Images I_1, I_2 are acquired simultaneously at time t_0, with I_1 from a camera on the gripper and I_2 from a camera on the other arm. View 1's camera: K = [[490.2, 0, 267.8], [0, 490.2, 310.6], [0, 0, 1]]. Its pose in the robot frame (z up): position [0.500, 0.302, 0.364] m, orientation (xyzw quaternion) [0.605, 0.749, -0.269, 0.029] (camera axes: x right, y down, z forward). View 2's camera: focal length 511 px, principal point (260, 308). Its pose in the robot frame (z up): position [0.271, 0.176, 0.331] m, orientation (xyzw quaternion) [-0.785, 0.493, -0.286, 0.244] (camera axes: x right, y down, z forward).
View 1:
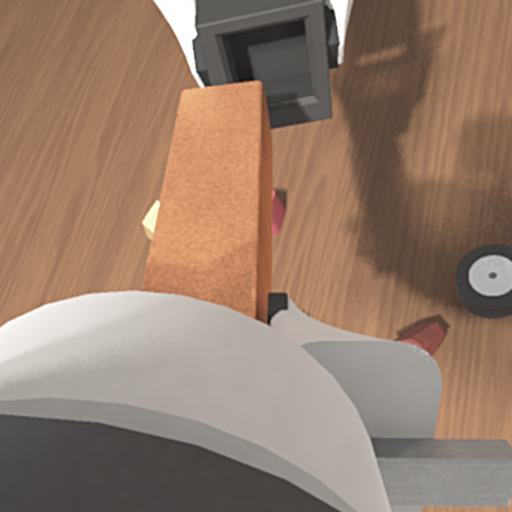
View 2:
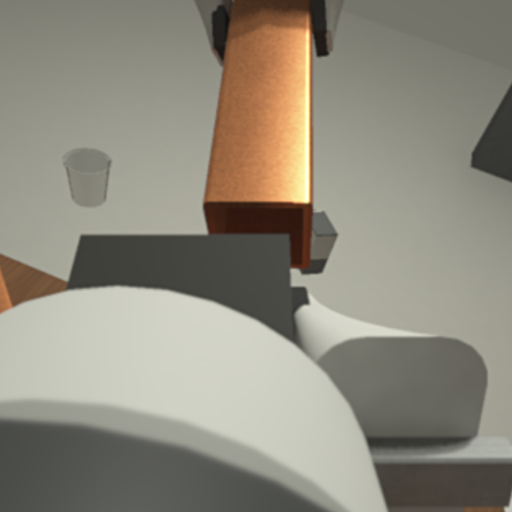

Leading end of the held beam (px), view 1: (229, 123)
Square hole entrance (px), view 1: (270, 70)
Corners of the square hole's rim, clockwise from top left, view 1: (221, 39), (305, 21), (313, 98), (240, 112)
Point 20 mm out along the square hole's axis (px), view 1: (272, 101)
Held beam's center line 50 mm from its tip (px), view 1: (220, 216)
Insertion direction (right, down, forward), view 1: [-0.05, -0.84, 0.54]
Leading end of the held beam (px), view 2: (259, 237)
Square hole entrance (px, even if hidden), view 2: (192, 290)
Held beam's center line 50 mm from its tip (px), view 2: (267, 124)
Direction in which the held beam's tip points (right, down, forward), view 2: [-0.05, 0.85, -0.53]
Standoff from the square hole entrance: 21.9 mm
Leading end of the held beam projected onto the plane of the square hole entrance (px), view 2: (259, 299)
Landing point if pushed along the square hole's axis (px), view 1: (229, 88)
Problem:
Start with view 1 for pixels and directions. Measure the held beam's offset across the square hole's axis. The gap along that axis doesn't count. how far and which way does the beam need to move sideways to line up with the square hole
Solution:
16.5 mm right
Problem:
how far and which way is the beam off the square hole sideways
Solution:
16.5 mm left
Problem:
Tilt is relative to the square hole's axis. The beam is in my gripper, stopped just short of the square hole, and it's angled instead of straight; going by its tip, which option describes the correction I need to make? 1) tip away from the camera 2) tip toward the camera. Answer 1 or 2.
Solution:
2
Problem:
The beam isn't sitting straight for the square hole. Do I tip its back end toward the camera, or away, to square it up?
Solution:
Away
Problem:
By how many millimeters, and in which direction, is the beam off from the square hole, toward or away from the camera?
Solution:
7.1 mm away from the camera
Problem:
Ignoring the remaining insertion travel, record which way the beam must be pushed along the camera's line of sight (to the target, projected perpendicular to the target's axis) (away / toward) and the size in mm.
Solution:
Toward, 7.1 mm
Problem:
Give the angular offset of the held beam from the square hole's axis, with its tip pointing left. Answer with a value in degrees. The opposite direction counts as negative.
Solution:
-3
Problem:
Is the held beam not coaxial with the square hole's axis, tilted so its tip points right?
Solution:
Yes
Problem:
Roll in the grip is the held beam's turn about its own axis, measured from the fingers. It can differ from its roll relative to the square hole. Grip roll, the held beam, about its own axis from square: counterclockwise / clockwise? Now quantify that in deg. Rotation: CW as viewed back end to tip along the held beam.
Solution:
Counterclockwise, 8°
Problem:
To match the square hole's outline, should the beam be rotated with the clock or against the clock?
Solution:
against
